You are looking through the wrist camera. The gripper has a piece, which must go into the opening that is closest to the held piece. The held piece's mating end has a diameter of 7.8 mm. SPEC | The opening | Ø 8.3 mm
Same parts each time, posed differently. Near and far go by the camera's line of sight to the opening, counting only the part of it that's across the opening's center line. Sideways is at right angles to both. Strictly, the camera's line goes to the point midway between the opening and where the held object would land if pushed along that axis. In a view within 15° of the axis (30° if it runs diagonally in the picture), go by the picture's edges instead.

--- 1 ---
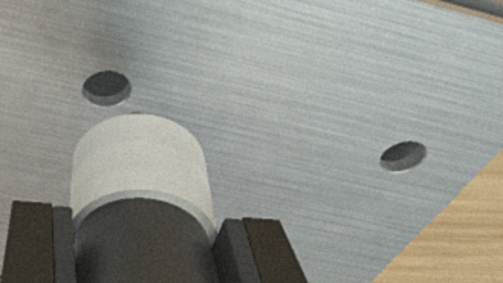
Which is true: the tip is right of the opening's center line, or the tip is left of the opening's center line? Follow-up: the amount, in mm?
Right, 4 mm
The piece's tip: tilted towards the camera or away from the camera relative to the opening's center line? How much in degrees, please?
Away, 6°
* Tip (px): (136, 127)

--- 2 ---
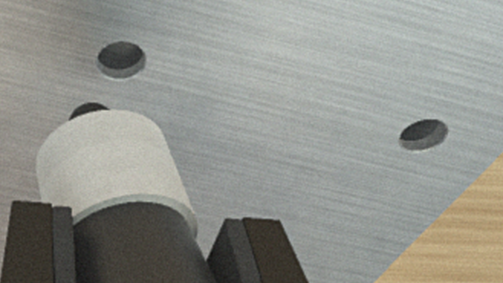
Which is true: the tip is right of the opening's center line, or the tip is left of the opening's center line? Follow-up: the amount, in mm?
Left, 6 mm
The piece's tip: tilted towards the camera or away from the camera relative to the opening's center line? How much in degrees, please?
Towards, 2°
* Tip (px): (89, 116)

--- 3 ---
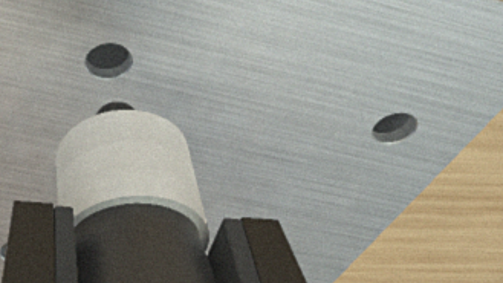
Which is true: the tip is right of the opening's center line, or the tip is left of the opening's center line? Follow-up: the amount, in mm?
0 mm
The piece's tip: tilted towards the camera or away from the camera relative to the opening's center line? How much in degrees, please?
0°
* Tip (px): (116, 115)

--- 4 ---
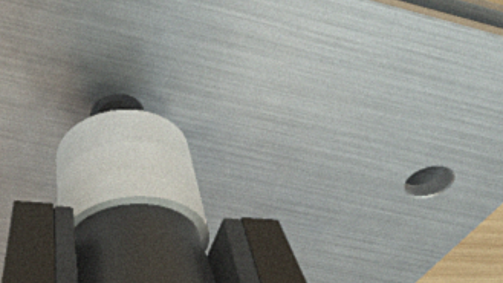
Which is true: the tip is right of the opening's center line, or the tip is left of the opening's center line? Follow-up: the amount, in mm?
0 mm
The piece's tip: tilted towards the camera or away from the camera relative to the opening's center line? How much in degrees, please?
0°
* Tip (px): (116, 115)

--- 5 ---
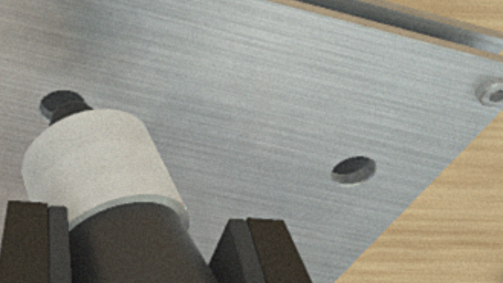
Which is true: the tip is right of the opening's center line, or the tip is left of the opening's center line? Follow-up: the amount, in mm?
Right, 1 mm
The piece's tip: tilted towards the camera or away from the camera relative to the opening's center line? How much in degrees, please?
Towards, 2°
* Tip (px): (70, 114)

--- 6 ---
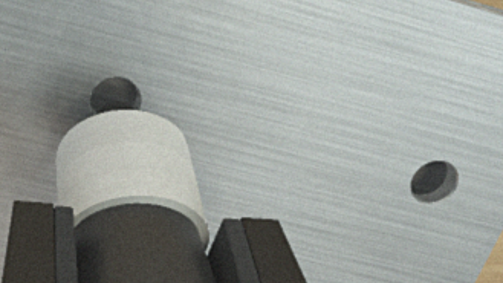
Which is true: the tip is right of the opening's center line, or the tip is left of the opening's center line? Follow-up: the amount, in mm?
Left, 1 mm
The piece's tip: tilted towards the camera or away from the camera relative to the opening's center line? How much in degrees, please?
Towards, 18°
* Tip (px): (116, 115)

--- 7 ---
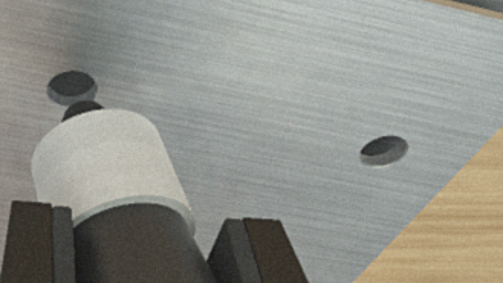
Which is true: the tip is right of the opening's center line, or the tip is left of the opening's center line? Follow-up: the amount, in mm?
Right, 1 mm
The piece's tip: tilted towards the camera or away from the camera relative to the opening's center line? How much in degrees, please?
Towards, 2°
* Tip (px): (82, 114)

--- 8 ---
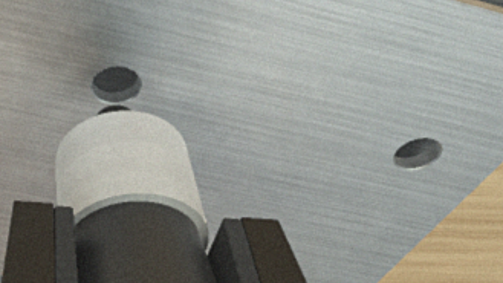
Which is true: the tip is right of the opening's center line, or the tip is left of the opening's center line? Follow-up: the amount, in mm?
Left, 1 mm
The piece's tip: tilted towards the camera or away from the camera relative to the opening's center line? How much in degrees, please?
Away, 2°
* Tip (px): (114, 119)
